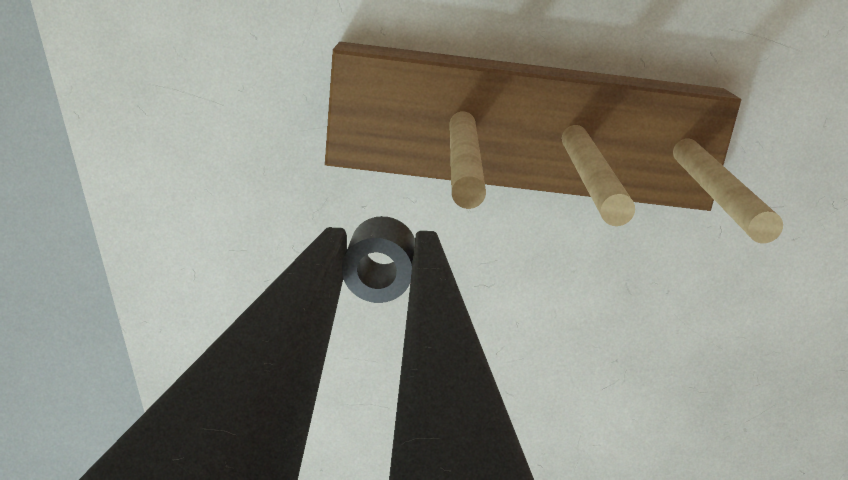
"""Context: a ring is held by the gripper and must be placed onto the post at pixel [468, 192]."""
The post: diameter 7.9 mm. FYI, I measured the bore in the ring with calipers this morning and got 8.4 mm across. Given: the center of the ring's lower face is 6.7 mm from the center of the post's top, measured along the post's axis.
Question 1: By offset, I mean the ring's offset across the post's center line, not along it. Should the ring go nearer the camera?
Yes

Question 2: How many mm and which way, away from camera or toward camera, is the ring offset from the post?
12 mm away from the camera.

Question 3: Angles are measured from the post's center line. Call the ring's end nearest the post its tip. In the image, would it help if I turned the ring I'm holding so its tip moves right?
No

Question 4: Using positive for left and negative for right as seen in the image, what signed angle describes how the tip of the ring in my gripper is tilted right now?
-2°

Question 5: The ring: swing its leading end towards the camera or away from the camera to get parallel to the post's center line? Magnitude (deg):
1 degree towards
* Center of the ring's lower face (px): x=383, y=246
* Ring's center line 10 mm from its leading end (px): x=378, y=264
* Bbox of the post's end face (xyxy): [451, 176, 486, 208]
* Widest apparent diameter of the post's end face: 35 px
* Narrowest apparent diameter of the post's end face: 32 px
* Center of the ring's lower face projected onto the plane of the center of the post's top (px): x=385, y=235
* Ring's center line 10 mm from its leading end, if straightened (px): x=380, y=265
